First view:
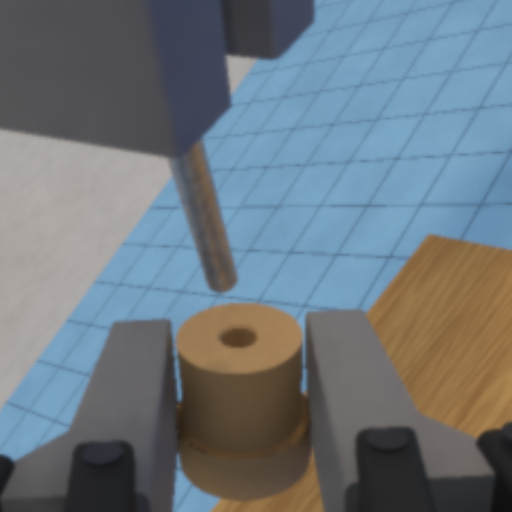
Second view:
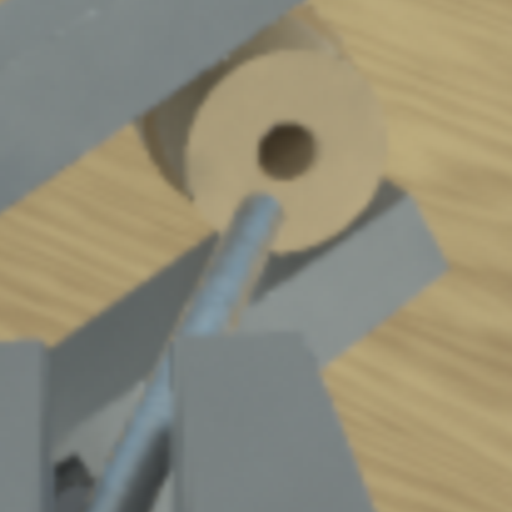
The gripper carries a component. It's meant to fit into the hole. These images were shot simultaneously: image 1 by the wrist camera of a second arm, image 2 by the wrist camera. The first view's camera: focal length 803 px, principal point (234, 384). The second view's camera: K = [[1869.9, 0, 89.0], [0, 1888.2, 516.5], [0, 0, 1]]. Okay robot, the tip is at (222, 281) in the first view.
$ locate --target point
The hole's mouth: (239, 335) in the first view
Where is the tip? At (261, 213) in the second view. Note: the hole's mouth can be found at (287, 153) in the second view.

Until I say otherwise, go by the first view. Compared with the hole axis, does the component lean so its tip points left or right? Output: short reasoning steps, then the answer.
Tip at (222, 281)
20 mm back along its center line: (194, 181)
If it were straight, that would be at (213, 136)
The difference has a component of 20.7 px left
At about 8.52 px/mm, that's 20.7 / 8.52 = 2.4 mm
Its rear end leans asin(2.4 / 20) = 7° that way, so its tip points right
Answer: Right
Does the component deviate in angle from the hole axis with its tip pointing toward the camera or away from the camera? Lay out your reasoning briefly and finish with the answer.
If it were straight, the component would be seen about 60° from end-on
It's seen about 36° from end-on
Its rear end leans 60 - 36 = 24° toward the camera, so its tip points away from the camera
Answer: Away
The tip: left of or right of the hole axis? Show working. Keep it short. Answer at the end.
Tip at (222, 281), hole at (239, 335)
Gap along the axis ≈ 12.6 mm
Pushed straight in, it lands at (227, 356)
Its miss has a component of 12.8 px left
Scale that way ≈ 6.76 px/mm
Offset = 12.8 / 6.76 = 1.9 mm
Answer: Left
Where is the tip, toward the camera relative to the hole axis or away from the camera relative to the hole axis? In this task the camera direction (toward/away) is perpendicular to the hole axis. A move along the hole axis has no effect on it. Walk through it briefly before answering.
The first view: tip at (222, 281), hole at (239, 335)
The second view: tip at (261, 213), hole at (287, 153)
Let g be the gap along the axis, d the offset away from the first view's camera, and s the offset to the right in the first view
s ≈ -1.9 mm
In the first view it looks 7.5 mm out along the axis: 0.83 g + 0.56 d + 0.01 s = 7.5
In the second view it looks -4.9 mm across the axis (right is positive): 0.99 d - 0.14 s = -4.9
Solving: g = 12.6 mm, d = -5.2 mm
Answer: Toward
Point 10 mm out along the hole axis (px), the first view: (236, 277)
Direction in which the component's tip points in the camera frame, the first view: [0.15, 0.45, 0.88]
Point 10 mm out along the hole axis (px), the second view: (315, 188)
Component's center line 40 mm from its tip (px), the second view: (140, 462)
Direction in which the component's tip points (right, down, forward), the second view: [0.28, -0.56, 0.78]
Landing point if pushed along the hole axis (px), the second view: (229, 167)
